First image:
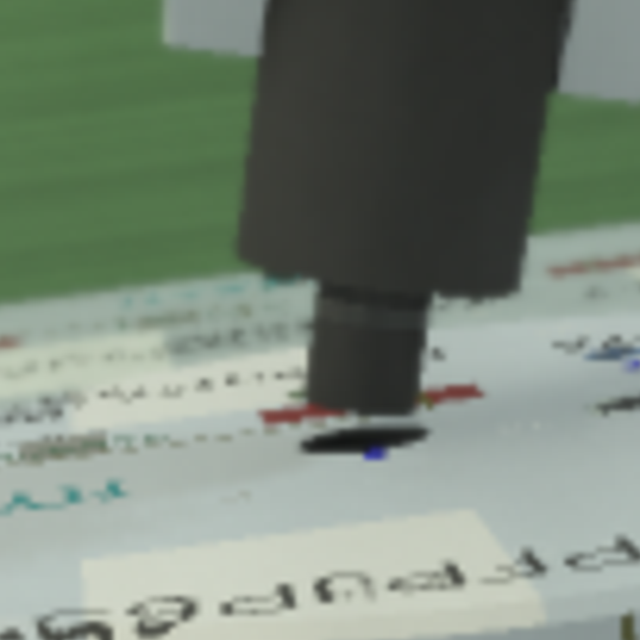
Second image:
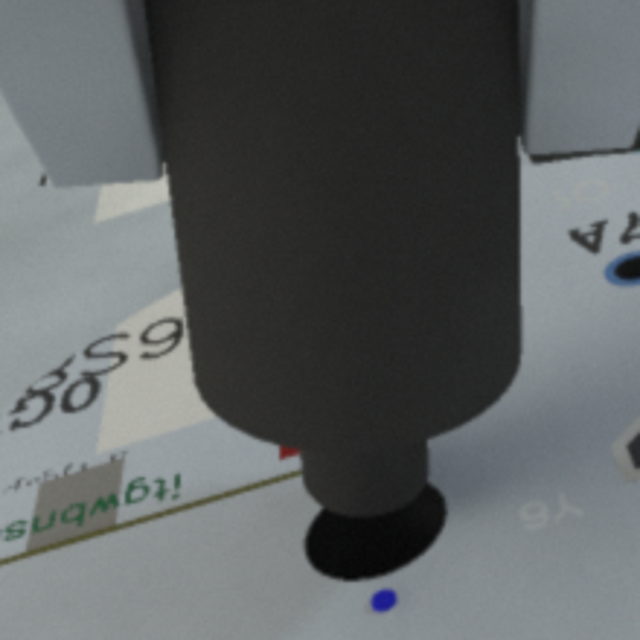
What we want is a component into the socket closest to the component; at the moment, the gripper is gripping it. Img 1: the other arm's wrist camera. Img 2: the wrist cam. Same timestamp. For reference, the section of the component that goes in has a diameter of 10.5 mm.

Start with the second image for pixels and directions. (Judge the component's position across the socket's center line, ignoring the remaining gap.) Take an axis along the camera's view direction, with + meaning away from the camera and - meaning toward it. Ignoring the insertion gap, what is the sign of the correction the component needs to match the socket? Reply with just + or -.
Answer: -
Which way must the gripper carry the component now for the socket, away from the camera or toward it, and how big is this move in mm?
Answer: Toward the camera, 3.3 mm.
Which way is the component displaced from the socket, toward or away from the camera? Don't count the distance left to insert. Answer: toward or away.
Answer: away
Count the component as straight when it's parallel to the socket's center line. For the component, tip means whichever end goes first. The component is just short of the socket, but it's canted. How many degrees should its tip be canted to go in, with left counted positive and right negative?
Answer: -13°
